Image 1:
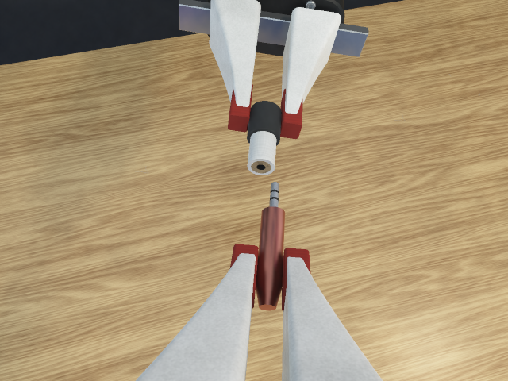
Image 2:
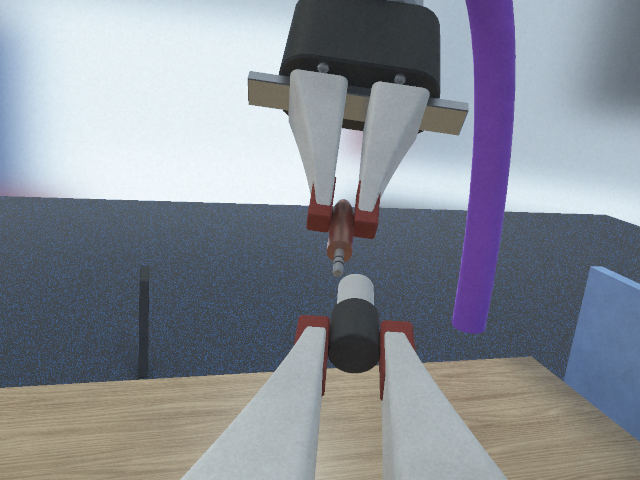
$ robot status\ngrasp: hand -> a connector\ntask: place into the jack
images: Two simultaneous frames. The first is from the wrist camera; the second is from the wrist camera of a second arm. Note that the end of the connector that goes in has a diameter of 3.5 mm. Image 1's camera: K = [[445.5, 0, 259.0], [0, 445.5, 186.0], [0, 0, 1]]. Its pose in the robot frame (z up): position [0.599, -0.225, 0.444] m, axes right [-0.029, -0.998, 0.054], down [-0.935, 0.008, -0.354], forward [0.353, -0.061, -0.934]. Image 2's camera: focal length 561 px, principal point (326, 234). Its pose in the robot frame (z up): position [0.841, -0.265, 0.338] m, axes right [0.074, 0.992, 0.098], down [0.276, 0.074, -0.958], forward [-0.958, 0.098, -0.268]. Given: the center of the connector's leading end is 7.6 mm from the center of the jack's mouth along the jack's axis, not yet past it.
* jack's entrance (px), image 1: (261, 167)
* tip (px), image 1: (275, 183)
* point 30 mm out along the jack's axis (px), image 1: (255, 230)
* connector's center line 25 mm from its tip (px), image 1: (271, 238)
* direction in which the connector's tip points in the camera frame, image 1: [0.07, -0.82, 0.57]
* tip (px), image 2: (337, 273)
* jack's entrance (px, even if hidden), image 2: (355, 288)
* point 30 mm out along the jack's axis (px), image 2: (357, 242)
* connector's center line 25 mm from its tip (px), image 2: (340, 236)
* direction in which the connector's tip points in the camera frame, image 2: [-0.06, 0.48, -0.87]
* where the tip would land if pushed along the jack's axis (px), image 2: (336, 285)
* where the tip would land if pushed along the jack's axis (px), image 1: (276, 168)
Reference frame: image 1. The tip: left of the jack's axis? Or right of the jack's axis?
right
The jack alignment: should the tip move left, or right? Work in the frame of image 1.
left
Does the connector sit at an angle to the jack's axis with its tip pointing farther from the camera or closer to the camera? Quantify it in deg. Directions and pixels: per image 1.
0°
